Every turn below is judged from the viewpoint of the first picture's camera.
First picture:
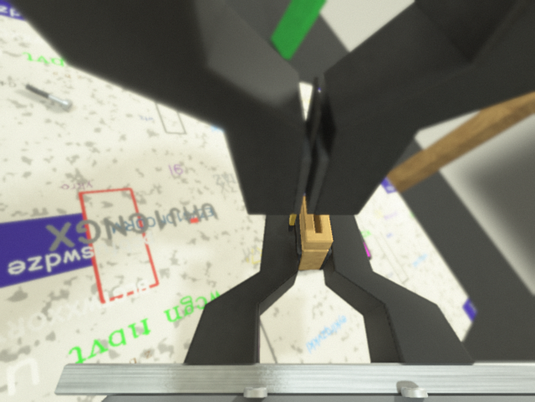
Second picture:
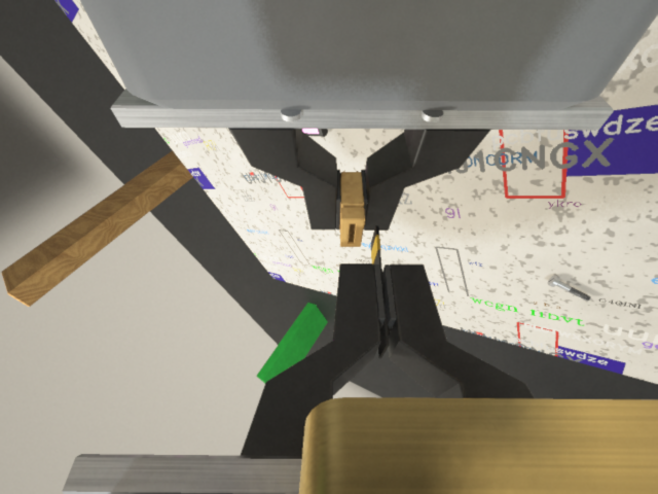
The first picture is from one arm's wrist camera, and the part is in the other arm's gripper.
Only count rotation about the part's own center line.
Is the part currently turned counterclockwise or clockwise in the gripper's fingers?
clockwise
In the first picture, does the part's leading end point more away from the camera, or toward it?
away
